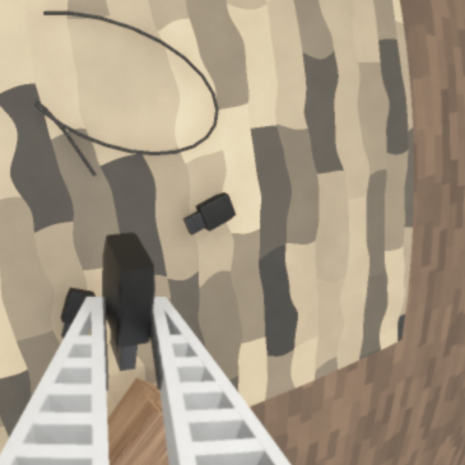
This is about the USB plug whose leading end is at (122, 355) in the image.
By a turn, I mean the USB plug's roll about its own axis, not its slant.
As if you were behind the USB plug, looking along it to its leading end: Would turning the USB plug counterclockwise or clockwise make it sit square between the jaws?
clockwise

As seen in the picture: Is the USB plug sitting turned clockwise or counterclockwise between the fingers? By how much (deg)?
12° counterclockwise

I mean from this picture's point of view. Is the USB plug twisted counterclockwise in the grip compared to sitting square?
yes

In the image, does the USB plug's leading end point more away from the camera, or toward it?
away

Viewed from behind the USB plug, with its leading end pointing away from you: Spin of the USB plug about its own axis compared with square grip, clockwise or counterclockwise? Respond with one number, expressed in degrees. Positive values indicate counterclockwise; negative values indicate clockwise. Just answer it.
+12
